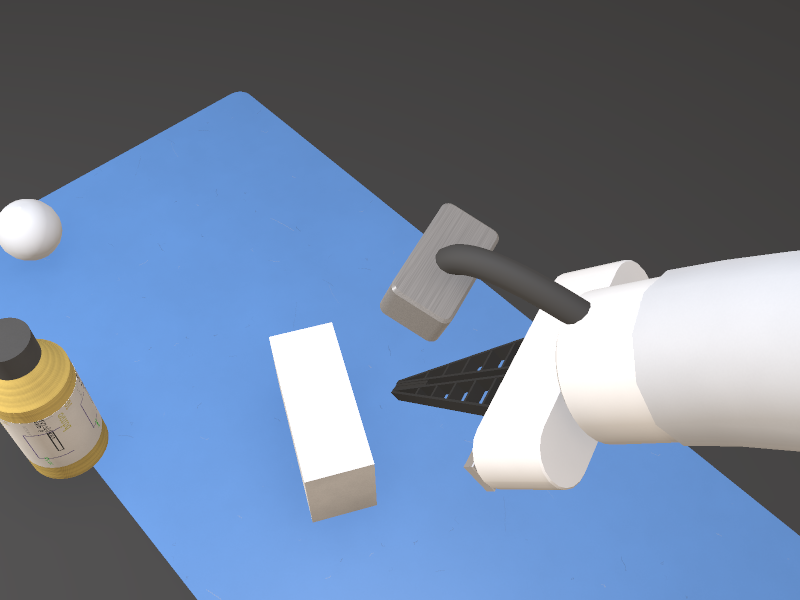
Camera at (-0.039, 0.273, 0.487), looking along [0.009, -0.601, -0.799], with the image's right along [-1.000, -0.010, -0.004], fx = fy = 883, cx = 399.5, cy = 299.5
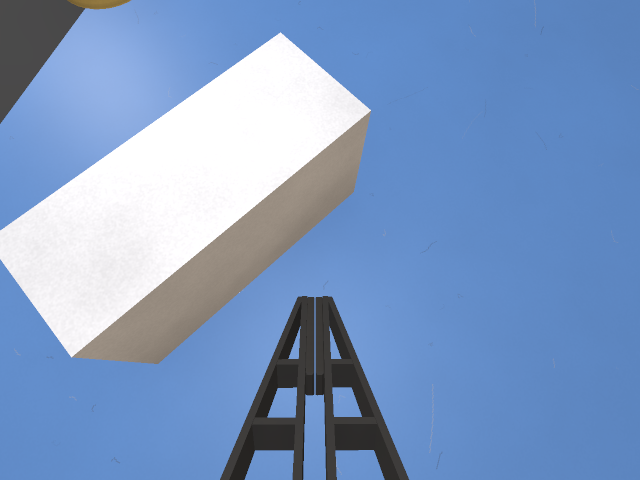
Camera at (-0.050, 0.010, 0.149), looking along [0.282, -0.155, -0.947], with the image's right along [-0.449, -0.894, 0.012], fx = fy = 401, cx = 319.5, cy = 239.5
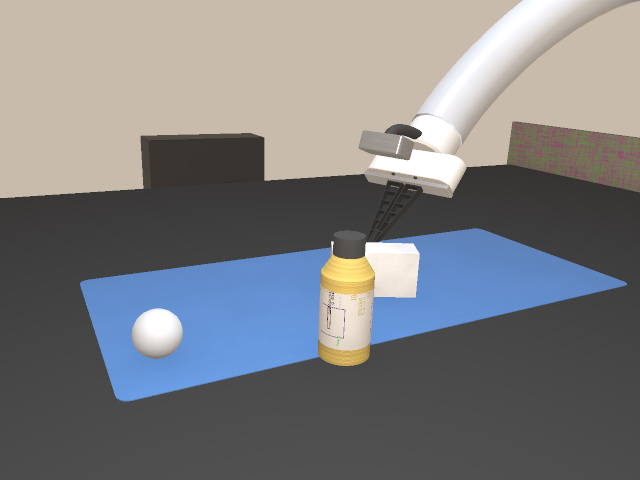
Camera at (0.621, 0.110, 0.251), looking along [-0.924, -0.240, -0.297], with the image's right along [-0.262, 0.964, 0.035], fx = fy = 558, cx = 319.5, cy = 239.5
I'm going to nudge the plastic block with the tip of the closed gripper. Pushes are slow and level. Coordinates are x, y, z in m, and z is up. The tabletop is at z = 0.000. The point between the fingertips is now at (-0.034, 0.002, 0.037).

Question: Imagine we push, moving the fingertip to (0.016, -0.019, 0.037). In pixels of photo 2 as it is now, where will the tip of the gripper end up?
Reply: (303, 140)

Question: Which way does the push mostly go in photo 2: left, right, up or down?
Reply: up

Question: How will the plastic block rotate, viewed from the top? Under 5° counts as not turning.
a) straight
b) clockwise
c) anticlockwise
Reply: c

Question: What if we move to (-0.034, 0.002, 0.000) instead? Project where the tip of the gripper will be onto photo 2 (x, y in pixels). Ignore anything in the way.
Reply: (314, 323)

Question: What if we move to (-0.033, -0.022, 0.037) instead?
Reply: (388, 268)

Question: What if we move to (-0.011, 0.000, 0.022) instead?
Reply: (289, 250)
